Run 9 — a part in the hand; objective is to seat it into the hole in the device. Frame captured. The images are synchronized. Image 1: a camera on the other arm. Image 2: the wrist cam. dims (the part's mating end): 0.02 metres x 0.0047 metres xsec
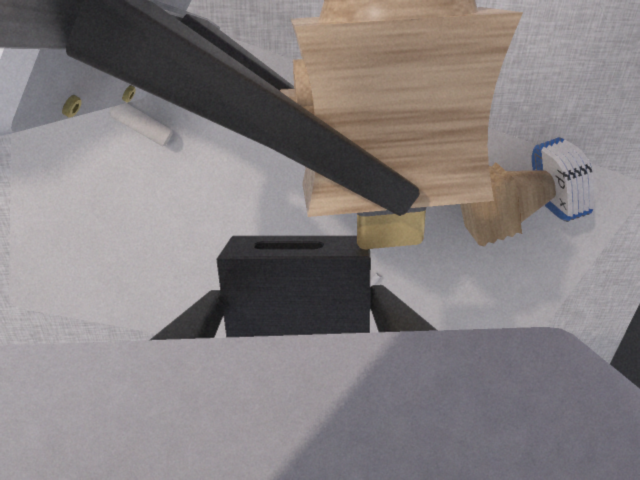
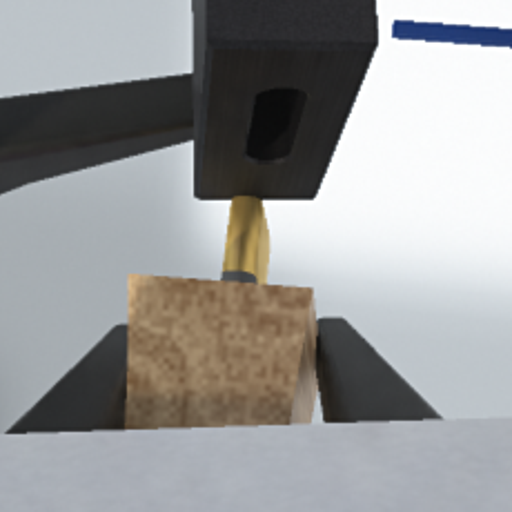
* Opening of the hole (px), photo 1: (288, 245)
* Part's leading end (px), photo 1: (390, 243)
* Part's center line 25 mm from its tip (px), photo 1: (392, 163)
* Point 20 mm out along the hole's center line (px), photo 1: (284, 180)
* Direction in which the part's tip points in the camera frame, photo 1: [0.05, 0.87, 0.50]
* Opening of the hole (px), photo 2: (274, 129)
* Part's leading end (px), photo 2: (252, 220)
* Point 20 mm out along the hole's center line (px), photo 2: (280, 295)
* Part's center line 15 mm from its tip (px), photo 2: (240, 319)
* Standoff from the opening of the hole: 1 mm
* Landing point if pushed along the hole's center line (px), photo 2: (251, 215)
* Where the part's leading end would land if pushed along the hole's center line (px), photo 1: (390, 245)
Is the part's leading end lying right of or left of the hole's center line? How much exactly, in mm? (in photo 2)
3 mm left
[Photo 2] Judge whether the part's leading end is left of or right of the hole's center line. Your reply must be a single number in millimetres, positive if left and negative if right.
3
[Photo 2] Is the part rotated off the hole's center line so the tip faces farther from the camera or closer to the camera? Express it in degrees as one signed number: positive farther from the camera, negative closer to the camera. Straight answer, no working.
1
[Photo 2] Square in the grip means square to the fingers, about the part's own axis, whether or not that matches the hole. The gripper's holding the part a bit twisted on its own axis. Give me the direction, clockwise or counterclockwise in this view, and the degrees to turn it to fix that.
Clockwise, 4°
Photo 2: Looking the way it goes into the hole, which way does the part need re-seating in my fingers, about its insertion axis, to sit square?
Clockwise
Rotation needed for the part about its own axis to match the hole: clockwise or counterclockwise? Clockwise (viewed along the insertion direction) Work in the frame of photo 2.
Clockwise
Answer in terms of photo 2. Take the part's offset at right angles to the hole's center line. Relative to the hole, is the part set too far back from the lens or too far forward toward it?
Too far back from the lens, 30 mm.
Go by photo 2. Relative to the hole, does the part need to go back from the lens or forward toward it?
Forward toward the lens, 30 mm.
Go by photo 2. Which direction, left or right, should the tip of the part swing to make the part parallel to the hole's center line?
Left
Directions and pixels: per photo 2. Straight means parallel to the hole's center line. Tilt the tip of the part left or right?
Left
